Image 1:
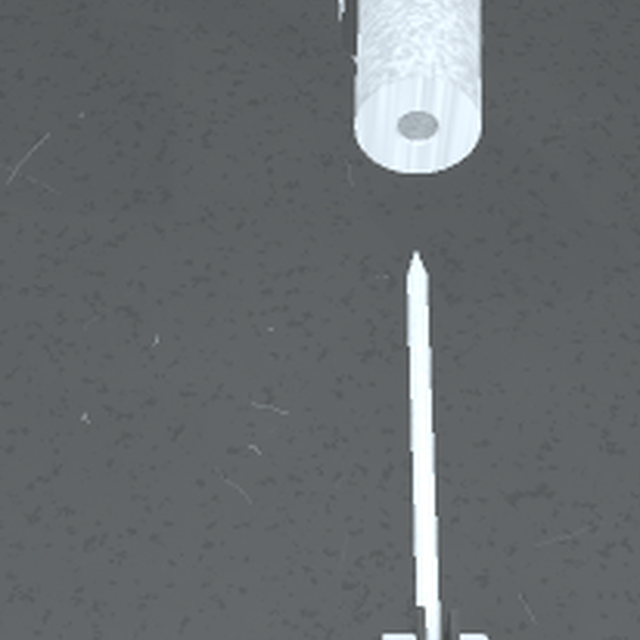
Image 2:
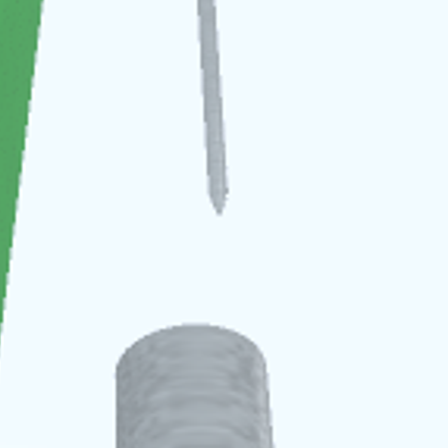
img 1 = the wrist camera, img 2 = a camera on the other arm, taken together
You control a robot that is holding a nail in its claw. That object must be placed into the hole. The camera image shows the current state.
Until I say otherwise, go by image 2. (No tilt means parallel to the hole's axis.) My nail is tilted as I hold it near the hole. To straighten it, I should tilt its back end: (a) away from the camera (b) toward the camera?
a

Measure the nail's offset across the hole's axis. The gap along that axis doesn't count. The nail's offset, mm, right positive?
4 mm

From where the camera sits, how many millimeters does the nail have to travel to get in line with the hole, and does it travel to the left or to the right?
4 mm, to the left

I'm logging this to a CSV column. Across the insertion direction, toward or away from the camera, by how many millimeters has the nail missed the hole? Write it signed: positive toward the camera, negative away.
-1
